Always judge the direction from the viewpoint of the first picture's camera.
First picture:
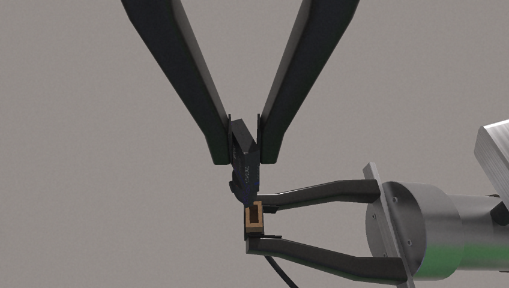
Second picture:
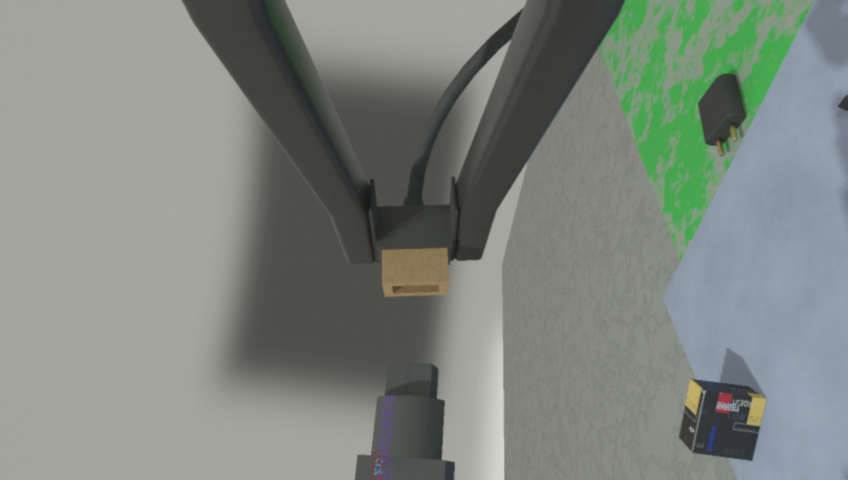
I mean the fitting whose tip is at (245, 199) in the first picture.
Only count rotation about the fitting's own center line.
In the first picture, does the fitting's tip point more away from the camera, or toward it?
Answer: away
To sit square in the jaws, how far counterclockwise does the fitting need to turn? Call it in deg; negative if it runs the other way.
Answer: -21
